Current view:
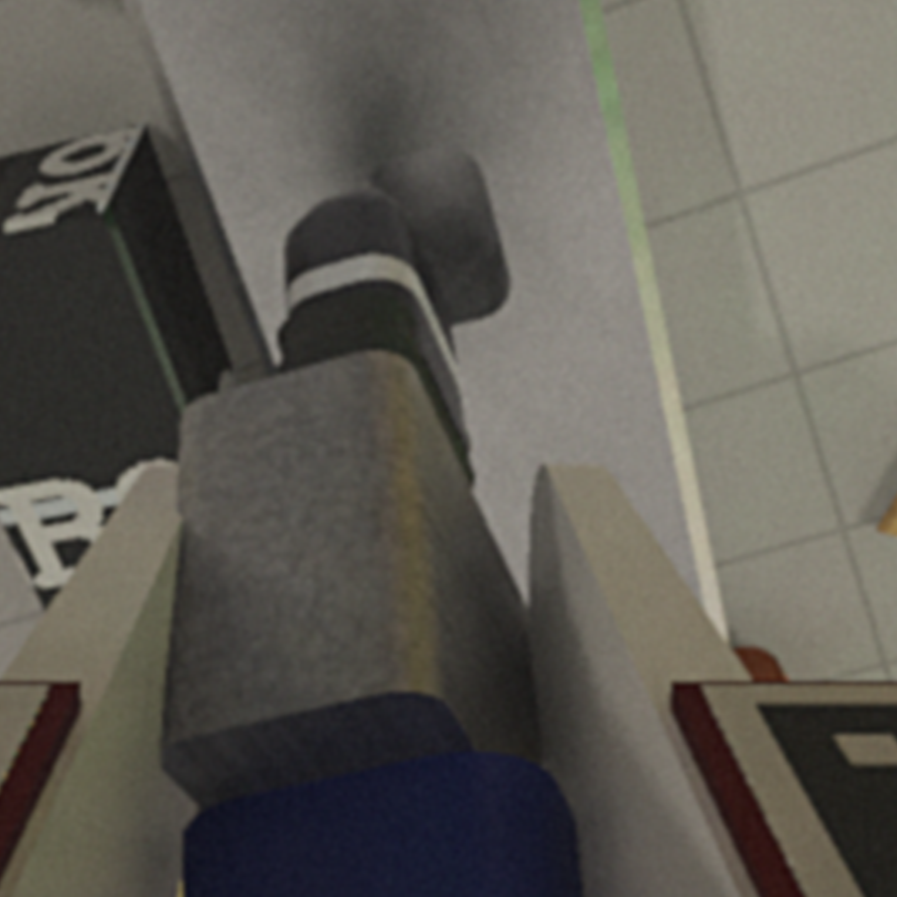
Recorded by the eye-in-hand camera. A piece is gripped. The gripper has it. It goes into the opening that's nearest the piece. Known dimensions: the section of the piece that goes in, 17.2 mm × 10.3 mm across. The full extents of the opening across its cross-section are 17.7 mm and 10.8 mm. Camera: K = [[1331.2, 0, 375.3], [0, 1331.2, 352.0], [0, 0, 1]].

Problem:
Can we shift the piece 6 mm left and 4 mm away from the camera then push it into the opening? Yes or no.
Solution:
No. That move goes the wrong way. Swing the piece's back end 5 degrees left and 14 degrees toward the camera, pivoting on its tip. Turn it 3 degrees clockwise, as seen from its back end. Shift the piece 6 mm right and 4 mm away from the camera. Then push it straight in.

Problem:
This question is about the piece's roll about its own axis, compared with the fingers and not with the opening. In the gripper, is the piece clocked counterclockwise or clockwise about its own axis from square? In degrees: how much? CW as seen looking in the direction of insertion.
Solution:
counterclockwise, 19 degrees

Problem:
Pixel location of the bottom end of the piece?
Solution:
(367, 251)

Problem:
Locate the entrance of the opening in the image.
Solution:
(439, 241)

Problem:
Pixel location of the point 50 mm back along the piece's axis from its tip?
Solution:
(412, 835)

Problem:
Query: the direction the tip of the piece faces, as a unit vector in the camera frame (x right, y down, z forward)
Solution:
[-0.05, -0.71, 0.70]

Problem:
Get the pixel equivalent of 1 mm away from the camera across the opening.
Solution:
10.0

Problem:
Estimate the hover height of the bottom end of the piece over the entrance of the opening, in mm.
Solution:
10 mm

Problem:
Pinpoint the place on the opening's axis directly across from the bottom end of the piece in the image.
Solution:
(440, 292)

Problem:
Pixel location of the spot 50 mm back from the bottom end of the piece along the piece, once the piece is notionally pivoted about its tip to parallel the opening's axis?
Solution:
(329, 699)

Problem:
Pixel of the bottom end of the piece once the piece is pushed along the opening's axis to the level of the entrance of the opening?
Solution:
(371, 203)
